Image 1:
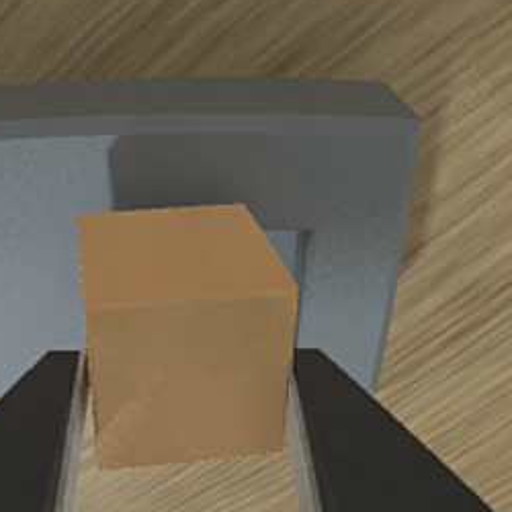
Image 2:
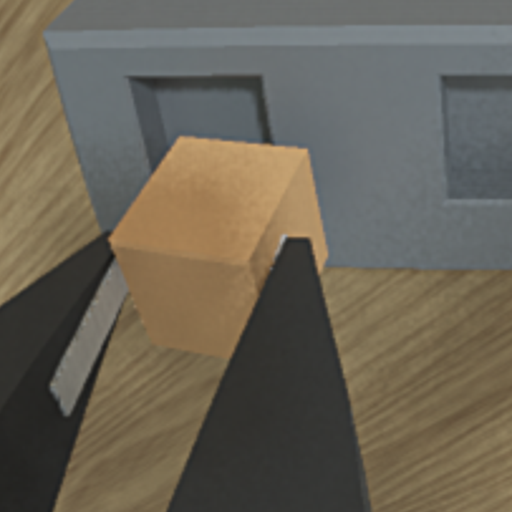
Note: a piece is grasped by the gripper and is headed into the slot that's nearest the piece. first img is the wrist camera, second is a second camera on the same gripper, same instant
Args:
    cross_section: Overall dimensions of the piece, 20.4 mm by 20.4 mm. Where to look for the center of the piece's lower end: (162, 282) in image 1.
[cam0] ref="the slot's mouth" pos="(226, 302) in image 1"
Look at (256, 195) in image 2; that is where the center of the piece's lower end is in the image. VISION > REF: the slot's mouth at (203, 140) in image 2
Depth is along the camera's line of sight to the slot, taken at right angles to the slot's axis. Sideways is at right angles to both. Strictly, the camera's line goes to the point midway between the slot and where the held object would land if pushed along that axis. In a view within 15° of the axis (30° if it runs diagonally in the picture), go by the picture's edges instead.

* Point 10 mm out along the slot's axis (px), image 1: (231, 344)
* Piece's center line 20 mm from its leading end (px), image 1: (187, 368)
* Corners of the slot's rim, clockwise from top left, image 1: (146, 232), (309, 232), (296, 364), (149, 365)
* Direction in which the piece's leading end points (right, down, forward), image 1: [-0.06, -0.52, 0.85]
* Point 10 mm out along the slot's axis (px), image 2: (183, 178)
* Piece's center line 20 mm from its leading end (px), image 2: (204, 289)
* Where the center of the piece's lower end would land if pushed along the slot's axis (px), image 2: (264, 175)
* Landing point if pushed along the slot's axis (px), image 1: (162, 262)
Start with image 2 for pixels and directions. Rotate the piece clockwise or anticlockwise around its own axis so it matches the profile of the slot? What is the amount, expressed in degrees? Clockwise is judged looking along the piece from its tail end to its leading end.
0.0°
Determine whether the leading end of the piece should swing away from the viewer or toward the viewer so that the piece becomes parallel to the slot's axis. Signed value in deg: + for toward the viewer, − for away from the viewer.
-7.4
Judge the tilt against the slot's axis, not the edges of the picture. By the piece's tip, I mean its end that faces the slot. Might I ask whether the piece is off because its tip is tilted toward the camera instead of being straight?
Yes
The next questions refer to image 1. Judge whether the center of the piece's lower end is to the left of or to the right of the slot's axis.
Left
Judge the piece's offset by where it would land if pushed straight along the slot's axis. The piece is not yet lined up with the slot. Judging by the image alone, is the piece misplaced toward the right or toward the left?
Toward the left
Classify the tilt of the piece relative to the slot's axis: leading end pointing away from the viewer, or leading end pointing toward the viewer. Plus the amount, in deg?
Away, 3.3°
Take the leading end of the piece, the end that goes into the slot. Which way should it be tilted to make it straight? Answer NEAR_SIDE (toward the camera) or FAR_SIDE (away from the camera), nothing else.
NEAR_SIDE
